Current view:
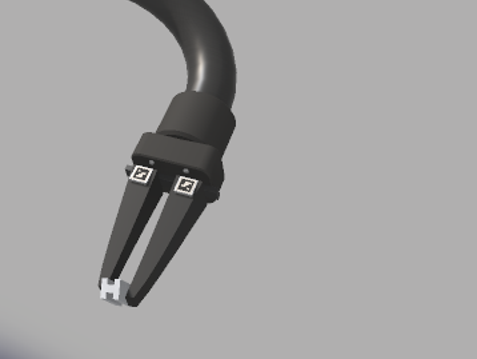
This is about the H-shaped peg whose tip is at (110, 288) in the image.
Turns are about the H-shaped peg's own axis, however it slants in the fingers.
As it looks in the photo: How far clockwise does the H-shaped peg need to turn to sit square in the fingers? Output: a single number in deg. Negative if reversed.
15

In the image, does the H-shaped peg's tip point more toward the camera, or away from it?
Toward

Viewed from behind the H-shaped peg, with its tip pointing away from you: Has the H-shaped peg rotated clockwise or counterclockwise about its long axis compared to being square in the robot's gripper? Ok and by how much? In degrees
Clockwise, 15°

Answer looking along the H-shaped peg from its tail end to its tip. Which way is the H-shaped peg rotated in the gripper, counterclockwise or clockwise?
Clockwise
